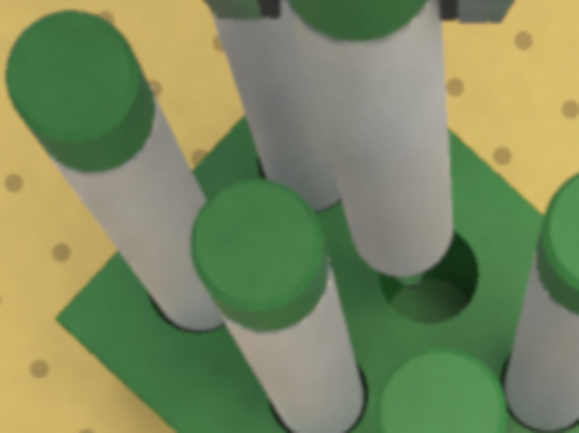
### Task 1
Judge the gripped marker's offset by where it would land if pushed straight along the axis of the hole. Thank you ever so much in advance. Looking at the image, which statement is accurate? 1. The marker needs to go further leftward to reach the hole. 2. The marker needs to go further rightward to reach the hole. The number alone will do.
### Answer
2
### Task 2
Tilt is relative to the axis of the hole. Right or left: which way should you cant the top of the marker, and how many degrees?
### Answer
Right, 2 degrees
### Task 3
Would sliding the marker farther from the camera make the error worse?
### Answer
No
